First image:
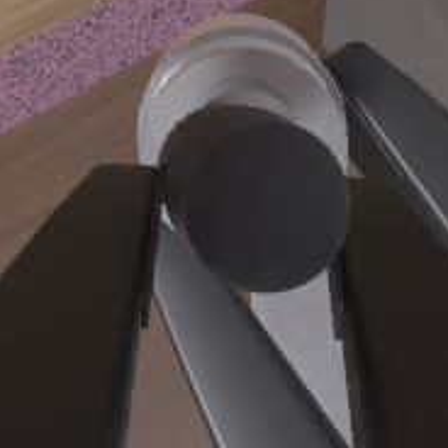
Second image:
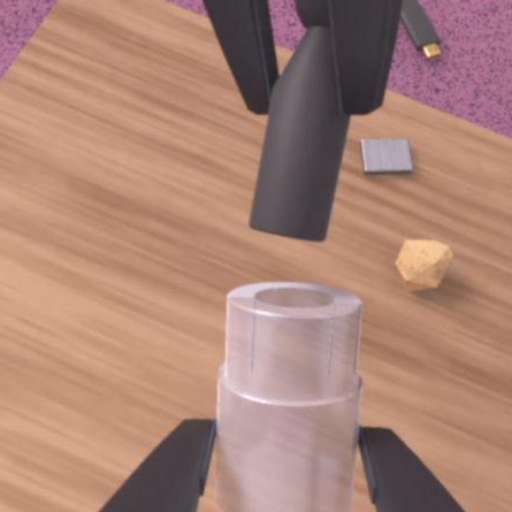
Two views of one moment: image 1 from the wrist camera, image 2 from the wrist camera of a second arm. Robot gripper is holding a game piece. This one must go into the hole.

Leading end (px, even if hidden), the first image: (222, 171)
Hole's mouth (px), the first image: (244, 153)
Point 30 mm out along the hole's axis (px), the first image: (249, 201)
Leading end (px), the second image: (286, 234)
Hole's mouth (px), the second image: (294, 297)
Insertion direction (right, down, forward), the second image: [-0.05, 0.97, 0.22]
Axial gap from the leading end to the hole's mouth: 0.0134 m
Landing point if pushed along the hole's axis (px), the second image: (283, 294)
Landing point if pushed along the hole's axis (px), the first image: (222, 152)
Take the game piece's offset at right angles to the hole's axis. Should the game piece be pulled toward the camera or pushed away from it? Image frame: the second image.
pulled
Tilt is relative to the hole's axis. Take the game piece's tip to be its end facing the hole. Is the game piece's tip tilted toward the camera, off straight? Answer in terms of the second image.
Yes.
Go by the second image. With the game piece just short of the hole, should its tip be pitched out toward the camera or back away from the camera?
Back away from the camera
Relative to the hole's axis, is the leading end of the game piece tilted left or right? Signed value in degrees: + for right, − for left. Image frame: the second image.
-8
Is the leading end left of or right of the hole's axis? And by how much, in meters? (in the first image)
Left, 0.0030 m
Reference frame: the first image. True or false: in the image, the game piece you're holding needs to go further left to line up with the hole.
False
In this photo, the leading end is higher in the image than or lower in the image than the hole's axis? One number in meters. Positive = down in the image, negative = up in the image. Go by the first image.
-0.0002
